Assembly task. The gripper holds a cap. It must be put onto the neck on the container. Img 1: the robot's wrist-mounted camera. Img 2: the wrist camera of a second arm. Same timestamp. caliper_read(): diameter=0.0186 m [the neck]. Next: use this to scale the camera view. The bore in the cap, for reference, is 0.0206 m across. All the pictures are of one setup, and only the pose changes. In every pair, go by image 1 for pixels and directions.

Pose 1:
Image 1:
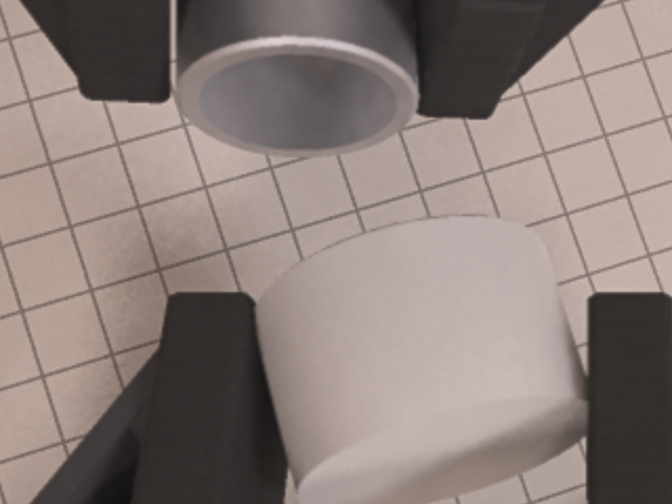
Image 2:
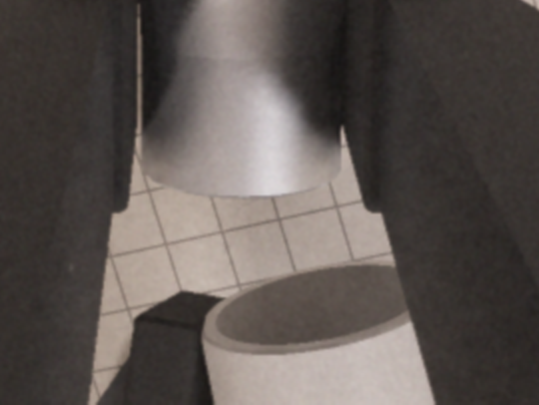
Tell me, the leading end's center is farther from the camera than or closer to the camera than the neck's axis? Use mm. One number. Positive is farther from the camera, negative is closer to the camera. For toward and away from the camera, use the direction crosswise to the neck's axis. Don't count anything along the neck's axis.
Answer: 4.0
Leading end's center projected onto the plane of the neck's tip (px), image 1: (393, 129)
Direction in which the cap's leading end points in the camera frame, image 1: [-0.29, -0.92, 0.27]

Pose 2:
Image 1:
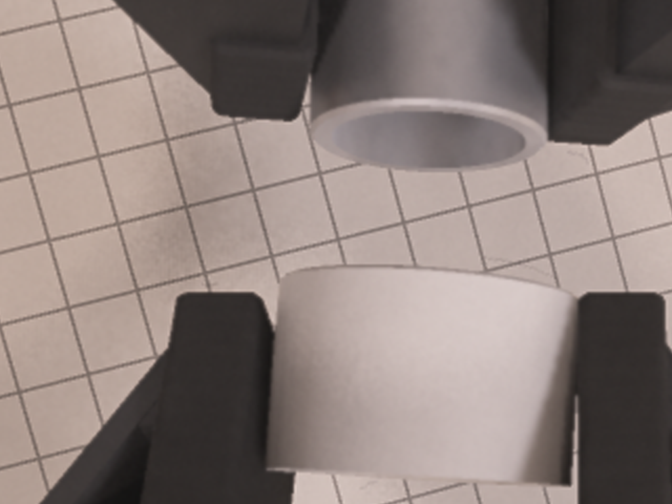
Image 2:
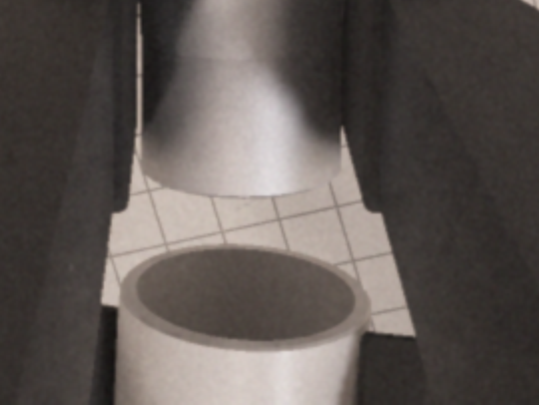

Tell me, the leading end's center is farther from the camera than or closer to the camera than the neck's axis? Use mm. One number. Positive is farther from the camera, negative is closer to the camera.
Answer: 0.7
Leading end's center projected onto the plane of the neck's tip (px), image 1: (434, 144)
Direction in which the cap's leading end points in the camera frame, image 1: [0.06, -1.00, 0.07]

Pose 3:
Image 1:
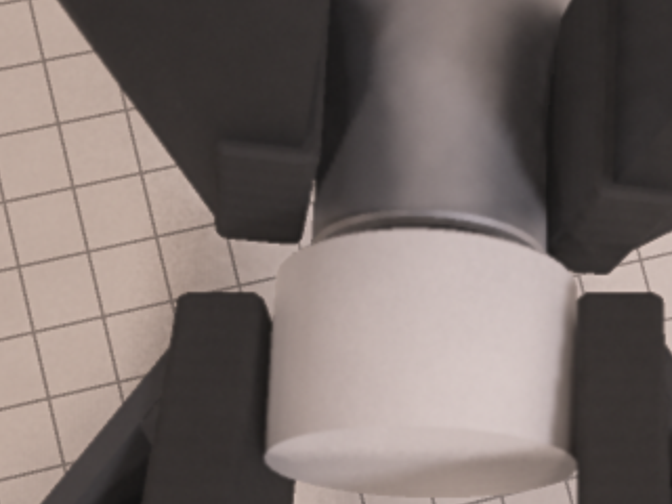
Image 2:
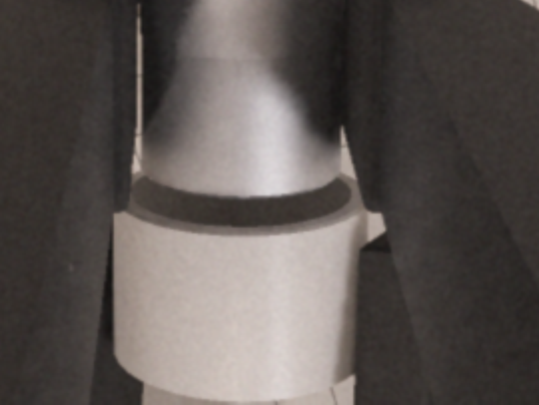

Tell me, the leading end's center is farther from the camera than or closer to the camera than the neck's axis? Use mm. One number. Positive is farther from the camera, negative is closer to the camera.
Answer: 0.0
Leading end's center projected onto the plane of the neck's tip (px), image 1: (429, 261)
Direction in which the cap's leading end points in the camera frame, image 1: [0.00, -0.96, 0.26]

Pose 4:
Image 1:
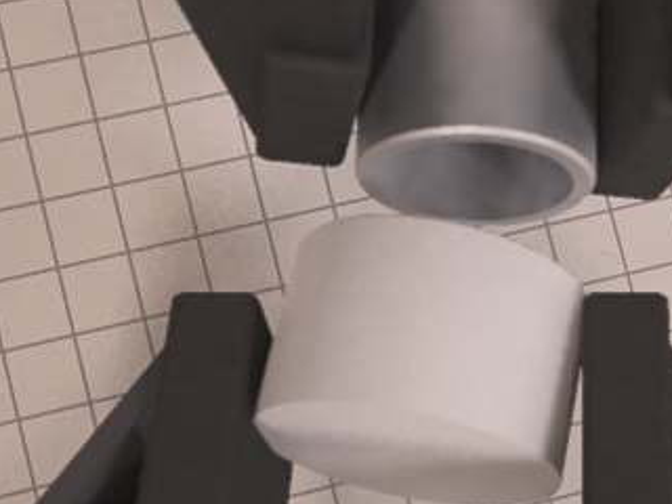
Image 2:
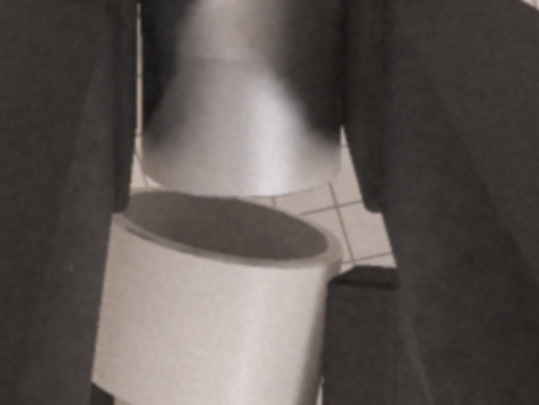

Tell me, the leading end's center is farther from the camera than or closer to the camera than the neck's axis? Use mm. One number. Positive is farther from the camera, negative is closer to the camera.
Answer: 4.6
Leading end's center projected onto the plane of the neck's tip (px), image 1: (446, 205)
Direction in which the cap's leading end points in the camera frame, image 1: [0.16, -0.93, 0.33]

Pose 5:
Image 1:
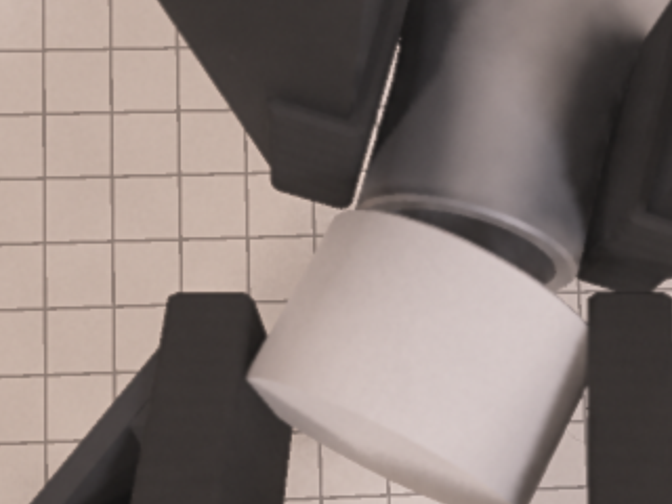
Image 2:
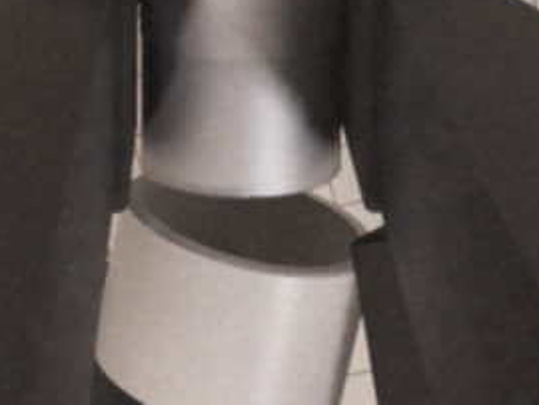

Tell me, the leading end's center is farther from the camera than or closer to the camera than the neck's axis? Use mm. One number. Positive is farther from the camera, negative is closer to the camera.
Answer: -1.8
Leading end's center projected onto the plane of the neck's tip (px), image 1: (478, 247)
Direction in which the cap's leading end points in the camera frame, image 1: [0.42, -0.88, 0.23]
